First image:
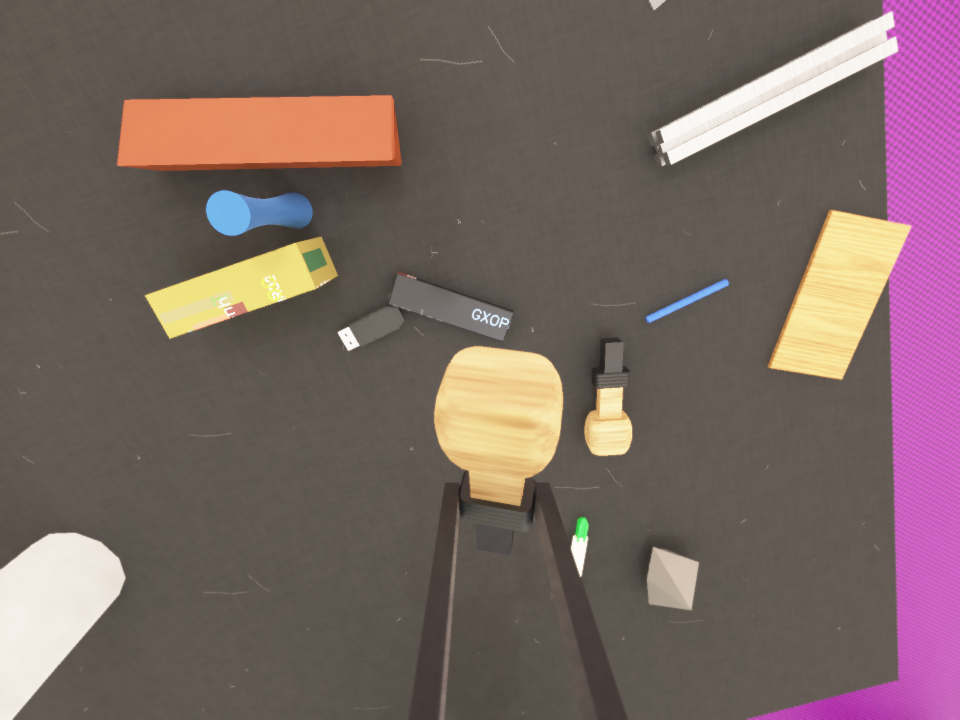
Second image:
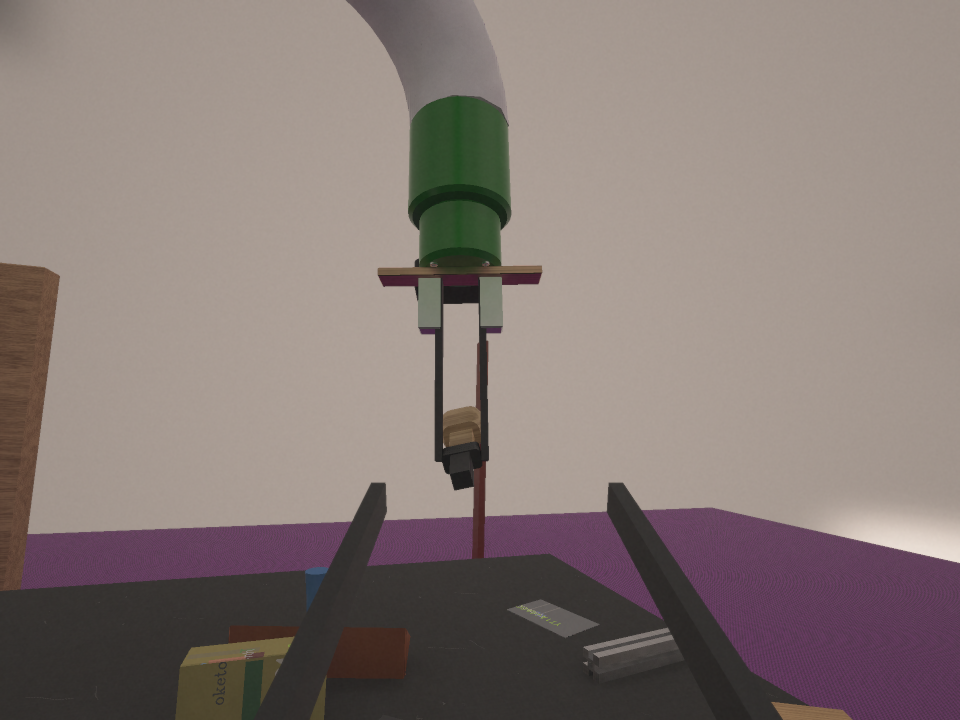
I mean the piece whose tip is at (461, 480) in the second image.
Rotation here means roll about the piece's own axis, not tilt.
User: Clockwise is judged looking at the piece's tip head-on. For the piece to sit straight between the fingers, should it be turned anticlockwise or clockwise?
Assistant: clockwise

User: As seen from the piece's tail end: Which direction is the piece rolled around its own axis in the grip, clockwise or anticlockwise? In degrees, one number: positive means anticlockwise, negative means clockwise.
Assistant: -12
